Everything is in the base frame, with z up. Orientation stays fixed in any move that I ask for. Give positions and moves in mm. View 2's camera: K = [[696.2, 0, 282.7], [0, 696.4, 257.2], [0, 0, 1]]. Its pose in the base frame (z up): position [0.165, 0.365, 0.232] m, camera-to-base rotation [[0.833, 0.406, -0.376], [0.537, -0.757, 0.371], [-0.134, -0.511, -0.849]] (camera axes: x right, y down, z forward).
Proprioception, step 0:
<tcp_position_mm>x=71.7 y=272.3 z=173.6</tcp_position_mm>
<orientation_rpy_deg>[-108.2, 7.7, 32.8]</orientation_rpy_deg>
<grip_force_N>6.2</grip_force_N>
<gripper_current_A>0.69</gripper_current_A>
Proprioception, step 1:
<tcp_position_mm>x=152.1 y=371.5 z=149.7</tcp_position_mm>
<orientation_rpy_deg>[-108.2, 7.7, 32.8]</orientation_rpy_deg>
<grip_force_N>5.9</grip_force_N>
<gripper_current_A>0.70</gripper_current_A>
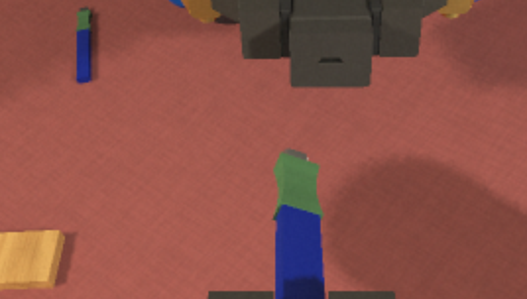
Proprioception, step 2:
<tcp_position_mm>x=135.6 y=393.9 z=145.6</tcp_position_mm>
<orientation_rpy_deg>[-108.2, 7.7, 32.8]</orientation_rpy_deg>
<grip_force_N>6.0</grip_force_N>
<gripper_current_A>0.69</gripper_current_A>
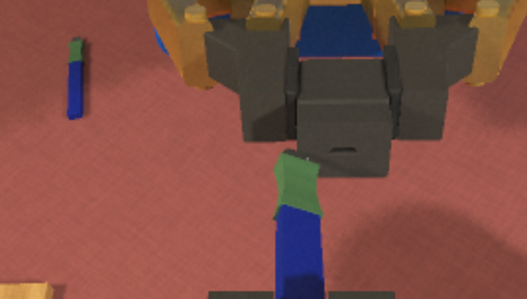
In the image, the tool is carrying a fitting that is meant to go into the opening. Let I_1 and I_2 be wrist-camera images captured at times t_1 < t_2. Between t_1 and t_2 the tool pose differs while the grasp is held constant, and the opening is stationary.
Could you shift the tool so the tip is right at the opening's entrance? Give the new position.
x=142.5 y=399.1 z=144.2
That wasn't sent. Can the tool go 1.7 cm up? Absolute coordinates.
x=135.6 y=393.9 z=162.6
